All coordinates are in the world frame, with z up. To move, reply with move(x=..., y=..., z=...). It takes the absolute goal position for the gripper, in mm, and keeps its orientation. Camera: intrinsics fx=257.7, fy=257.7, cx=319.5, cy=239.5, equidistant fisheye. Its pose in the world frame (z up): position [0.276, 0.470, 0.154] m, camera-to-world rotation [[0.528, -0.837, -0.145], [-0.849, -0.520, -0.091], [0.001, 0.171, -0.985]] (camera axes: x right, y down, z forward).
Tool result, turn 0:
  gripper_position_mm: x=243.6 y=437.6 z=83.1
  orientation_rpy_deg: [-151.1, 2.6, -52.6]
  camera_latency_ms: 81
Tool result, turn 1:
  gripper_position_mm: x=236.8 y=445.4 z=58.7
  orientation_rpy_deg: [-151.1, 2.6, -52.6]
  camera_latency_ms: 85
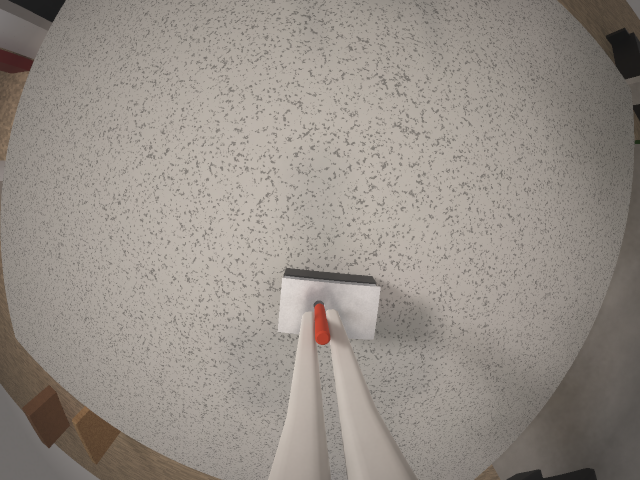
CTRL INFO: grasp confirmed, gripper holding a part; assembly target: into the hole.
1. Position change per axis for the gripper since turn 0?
x=-6.8 y=7.8 z=-24.4
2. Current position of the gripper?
x=236.8 y=445.4 z=58.7
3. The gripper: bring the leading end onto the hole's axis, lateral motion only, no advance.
move(x=236.5, y=445.4, z=58.8)
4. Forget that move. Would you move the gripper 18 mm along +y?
move(x=236.8, y=463.4, z=58.7)
